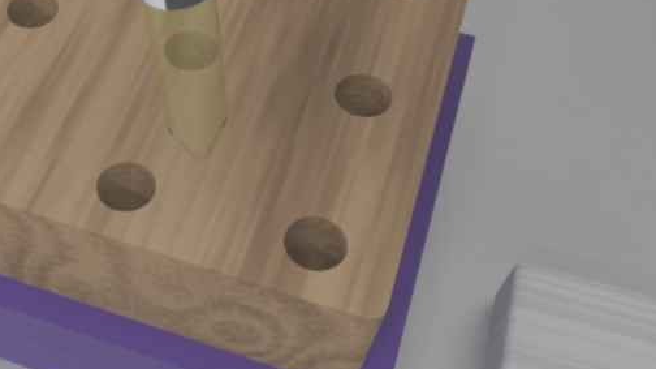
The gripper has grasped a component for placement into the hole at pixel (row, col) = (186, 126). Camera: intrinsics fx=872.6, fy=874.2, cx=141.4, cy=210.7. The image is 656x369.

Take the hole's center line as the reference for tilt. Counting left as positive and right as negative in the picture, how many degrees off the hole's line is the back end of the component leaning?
6°
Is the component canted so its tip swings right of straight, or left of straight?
Right
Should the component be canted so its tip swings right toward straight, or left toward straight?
Left
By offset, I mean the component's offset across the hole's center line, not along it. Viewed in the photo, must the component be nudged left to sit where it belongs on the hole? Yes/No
Yes
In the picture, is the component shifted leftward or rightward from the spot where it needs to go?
It's shifted rightward.
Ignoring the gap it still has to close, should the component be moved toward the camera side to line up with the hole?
No
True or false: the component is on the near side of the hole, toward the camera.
True
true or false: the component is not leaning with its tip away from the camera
true
